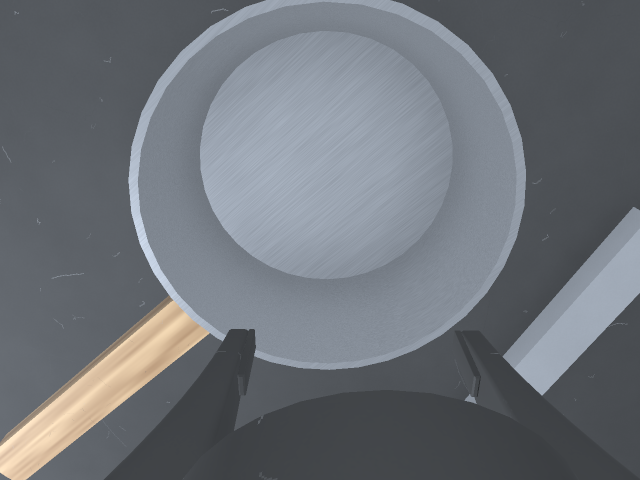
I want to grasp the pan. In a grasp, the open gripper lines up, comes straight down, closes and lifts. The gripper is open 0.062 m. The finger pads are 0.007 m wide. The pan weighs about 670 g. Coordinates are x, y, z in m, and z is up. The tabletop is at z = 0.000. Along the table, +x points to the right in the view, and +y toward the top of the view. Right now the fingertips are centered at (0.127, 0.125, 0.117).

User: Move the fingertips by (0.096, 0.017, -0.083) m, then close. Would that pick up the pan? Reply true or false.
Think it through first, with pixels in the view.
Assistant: Open fingertips: (488, 202) and (625, 203)
Their height above the table: 0.035 m
Way in: a finger hits the pan at (508, 236).
Answer: false
